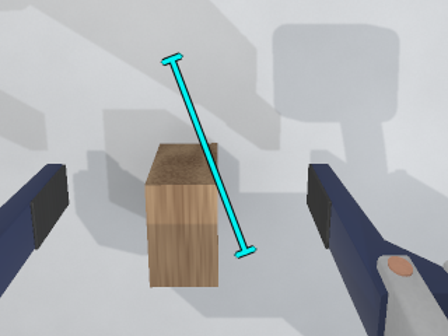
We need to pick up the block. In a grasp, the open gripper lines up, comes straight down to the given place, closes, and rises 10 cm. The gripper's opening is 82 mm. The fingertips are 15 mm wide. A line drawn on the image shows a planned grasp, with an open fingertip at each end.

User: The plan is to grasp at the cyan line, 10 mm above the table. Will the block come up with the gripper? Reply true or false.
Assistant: false
